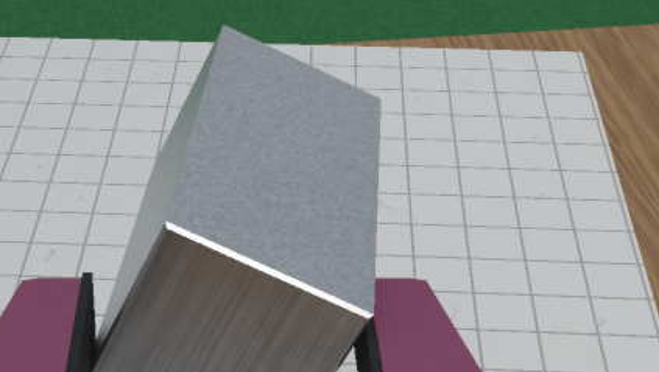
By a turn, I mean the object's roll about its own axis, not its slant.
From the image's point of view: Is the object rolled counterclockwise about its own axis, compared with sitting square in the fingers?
no
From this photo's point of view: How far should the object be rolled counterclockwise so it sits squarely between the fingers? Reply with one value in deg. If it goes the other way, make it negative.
+25
